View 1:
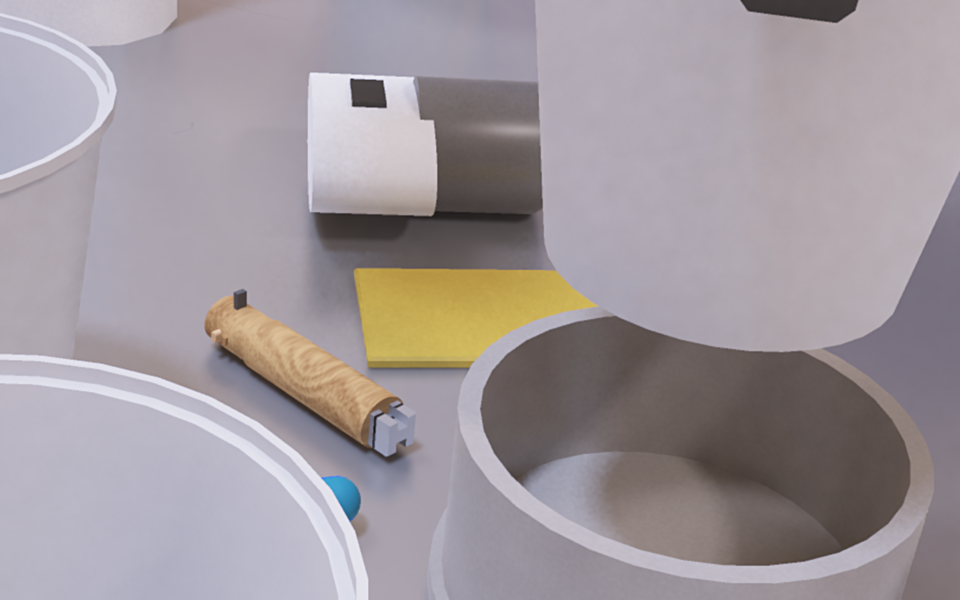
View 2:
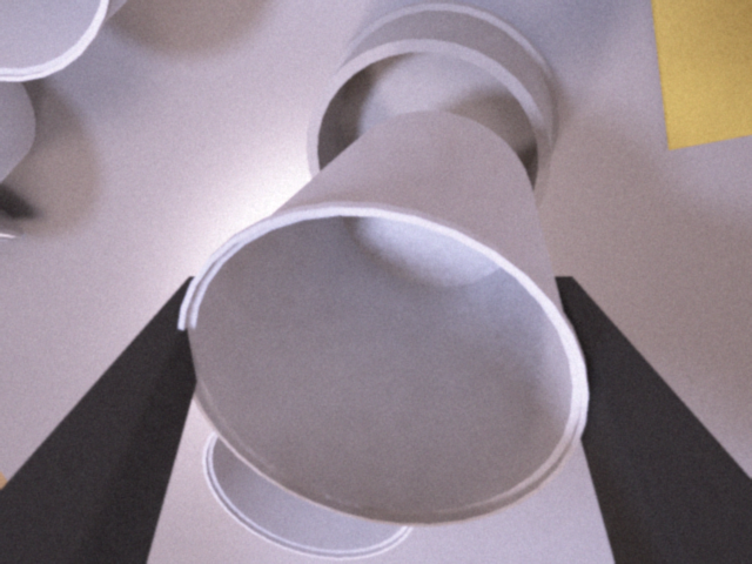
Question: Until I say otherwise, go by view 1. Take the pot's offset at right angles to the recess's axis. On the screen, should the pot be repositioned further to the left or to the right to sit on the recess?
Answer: It should be repositioned further to the right.
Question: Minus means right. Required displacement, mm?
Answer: -1.0 mm
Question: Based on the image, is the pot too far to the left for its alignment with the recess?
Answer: Yes
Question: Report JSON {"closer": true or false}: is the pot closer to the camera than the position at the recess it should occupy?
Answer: {"closer": false}
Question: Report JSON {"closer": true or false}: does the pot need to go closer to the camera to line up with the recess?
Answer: {"closer": true}
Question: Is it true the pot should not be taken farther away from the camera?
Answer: Yes
